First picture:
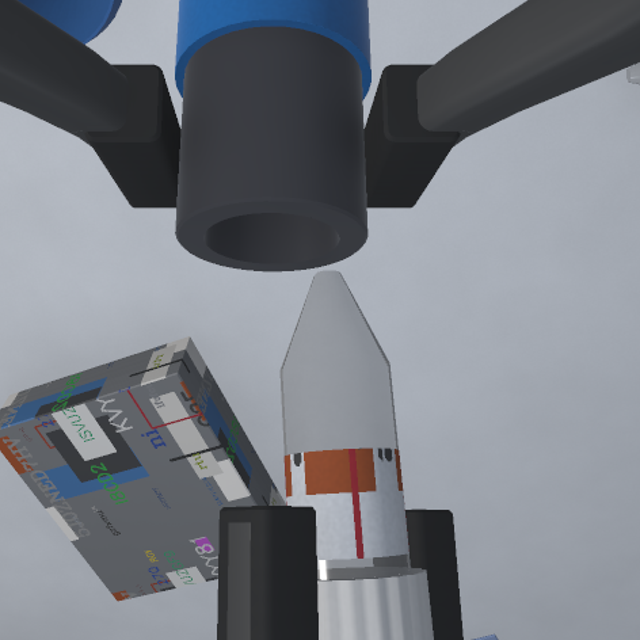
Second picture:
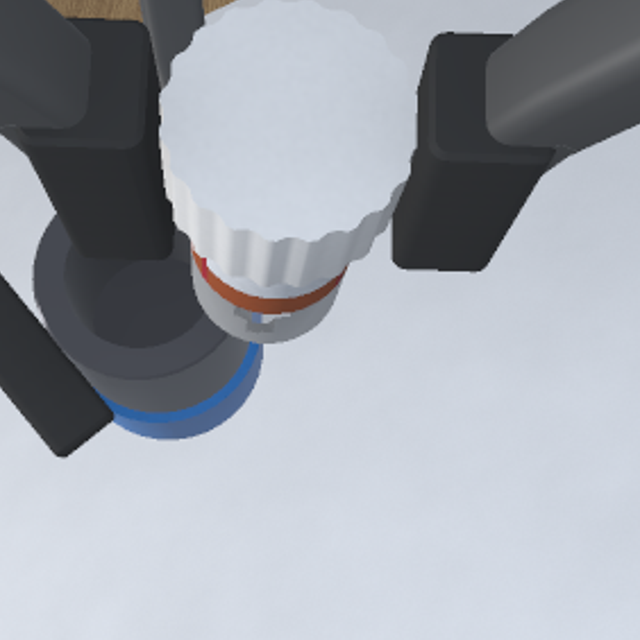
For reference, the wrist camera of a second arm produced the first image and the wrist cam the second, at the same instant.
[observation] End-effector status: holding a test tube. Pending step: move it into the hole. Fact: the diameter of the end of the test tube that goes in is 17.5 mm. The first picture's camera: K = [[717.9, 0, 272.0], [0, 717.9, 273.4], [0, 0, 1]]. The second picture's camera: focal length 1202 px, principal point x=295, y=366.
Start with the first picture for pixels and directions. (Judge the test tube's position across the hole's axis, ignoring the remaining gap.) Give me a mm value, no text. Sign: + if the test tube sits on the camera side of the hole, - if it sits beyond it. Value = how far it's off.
-14.1
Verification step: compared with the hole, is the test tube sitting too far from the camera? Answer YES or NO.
YES
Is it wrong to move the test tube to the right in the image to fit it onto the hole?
Yes
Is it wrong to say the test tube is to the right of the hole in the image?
No
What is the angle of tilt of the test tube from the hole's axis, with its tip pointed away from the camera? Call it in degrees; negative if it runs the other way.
-1
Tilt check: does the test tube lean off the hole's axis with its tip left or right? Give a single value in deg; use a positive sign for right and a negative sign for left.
-3
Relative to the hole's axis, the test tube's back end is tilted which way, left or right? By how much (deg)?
right, 3°
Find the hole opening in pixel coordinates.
x=271, y=240
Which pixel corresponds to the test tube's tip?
x=327, y=274
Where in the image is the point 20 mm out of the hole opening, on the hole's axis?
x=270, y=374
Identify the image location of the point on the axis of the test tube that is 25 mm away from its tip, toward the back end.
x=339, y=427
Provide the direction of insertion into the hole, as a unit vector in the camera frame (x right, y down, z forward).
[0.01, -0.94, 0.33]
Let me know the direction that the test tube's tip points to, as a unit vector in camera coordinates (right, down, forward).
[-0.05, -0.95, 0.32]
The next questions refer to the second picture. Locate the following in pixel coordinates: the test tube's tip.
x=261, y=307
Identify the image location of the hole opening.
x=140, y=273
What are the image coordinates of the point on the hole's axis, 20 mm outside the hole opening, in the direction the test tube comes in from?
x=121, y=226
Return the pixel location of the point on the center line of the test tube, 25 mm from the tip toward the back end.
x=270, y=247
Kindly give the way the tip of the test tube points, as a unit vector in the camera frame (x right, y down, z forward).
[-0.07, 0.22, 0.97]
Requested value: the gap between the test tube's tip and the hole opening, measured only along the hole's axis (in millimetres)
0.4 mm
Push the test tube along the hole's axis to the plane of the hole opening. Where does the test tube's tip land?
x=261, y=308
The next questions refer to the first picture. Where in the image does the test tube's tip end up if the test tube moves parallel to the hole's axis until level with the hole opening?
x=327, y=272
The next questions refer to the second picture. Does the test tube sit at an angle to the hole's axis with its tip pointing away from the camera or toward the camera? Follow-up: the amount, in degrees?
toward, 1°
